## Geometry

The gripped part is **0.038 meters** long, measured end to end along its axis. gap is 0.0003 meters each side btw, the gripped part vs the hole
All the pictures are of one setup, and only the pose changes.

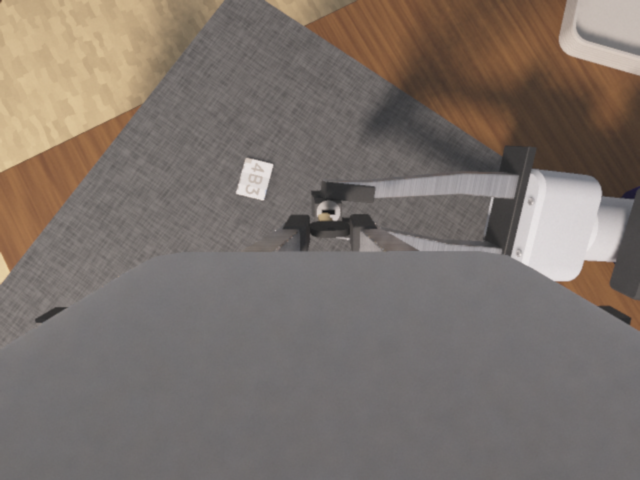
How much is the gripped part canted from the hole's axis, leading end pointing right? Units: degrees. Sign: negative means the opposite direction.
-3
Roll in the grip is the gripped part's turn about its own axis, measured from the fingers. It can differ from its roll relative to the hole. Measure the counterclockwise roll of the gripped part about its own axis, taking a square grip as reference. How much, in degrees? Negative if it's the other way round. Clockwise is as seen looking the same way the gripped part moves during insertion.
0
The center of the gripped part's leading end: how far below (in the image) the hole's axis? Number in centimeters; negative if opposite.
+0.07
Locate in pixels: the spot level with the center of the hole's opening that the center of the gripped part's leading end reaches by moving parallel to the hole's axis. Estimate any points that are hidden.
(323, 213)

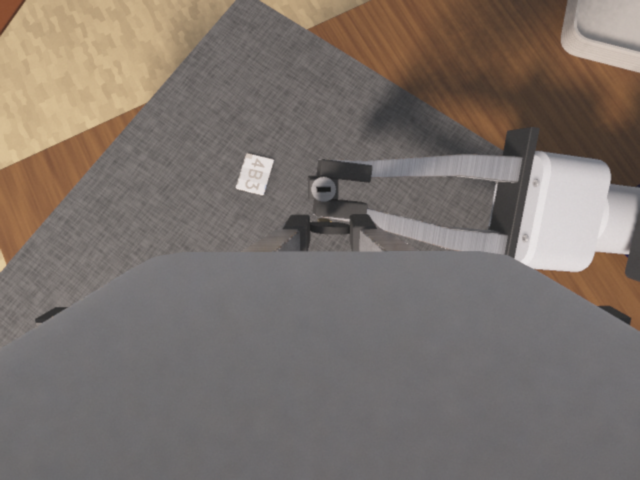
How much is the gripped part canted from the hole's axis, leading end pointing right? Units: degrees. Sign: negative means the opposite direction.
-6
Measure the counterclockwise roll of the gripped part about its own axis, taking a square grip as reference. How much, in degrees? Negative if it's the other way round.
-4
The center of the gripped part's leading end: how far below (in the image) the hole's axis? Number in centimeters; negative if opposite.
+1.72
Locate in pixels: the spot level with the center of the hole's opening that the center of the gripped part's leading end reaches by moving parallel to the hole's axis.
(323, 219)

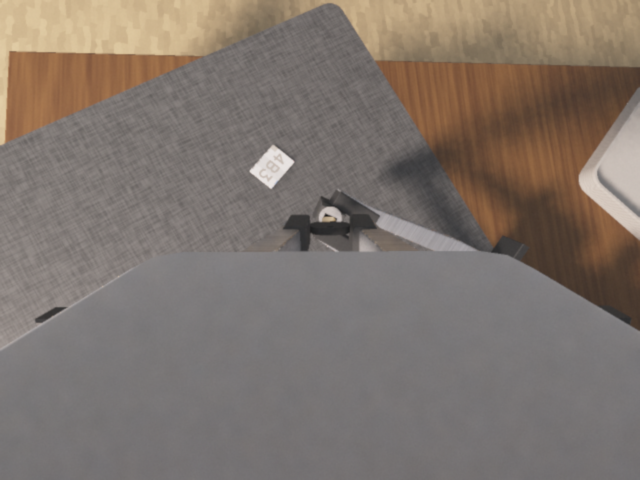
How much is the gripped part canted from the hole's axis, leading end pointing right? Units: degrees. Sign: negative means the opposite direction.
0
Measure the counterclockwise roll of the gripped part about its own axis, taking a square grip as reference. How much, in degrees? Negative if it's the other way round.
0
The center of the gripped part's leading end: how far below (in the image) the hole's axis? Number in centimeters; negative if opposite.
-0.13
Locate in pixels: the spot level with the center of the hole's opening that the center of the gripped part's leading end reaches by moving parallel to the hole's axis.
(328, 215)

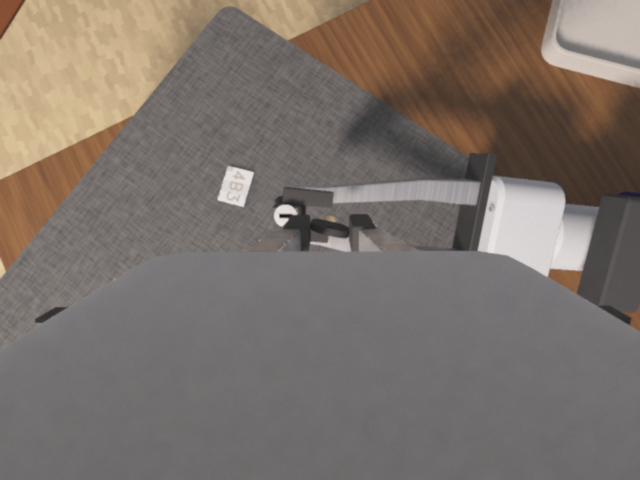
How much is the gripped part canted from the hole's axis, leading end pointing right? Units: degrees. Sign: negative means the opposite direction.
0
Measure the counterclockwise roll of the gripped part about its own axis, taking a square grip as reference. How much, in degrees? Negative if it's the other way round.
-14
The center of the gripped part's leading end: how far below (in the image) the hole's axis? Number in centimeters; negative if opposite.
-0.10
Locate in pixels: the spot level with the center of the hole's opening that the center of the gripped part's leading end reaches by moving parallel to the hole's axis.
(329, 214)

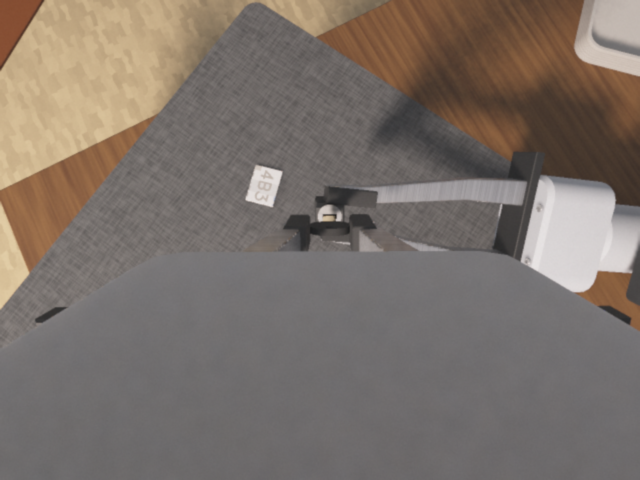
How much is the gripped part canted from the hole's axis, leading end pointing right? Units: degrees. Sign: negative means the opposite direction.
0
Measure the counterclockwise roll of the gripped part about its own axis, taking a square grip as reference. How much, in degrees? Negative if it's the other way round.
0
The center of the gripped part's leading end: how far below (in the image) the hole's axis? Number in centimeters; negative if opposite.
0.00
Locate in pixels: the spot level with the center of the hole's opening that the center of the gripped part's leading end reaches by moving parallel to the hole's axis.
(329, 216)

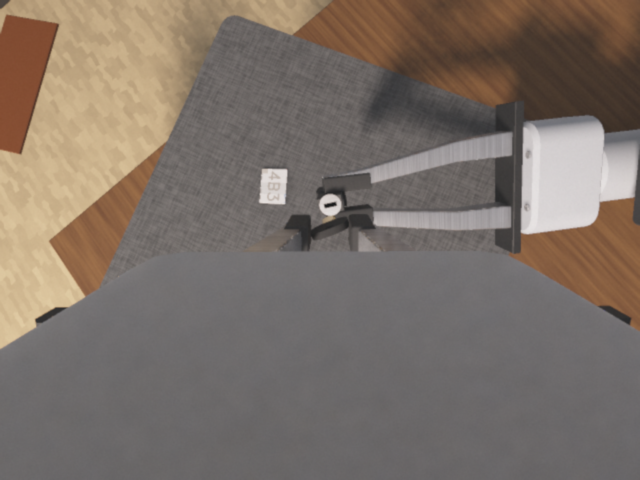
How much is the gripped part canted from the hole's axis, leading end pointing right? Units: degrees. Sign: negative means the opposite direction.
-2
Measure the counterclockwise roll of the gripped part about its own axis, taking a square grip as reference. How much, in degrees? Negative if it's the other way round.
+21
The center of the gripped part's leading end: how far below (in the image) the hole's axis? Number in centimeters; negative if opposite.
+0.21
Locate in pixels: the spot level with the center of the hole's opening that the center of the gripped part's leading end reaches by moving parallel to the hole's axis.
(331, 208)

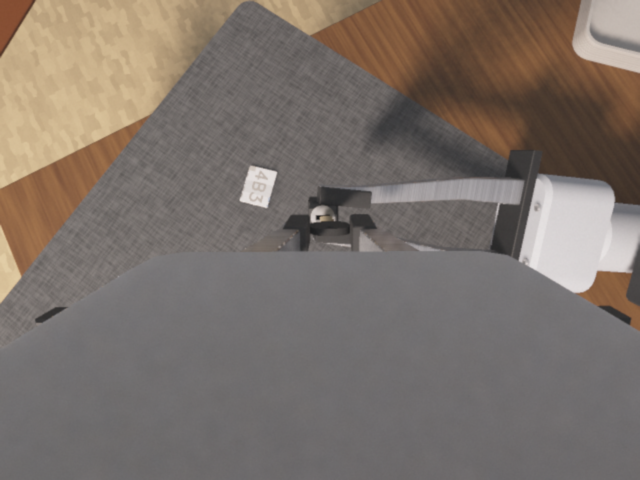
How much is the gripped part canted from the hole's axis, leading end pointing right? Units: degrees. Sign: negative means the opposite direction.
-4
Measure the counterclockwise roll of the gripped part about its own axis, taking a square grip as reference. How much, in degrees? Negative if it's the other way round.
0
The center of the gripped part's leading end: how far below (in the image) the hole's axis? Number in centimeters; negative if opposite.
+0.02
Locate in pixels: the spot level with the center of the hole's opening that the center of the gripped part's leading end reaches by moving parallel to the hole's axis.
(326, 217)
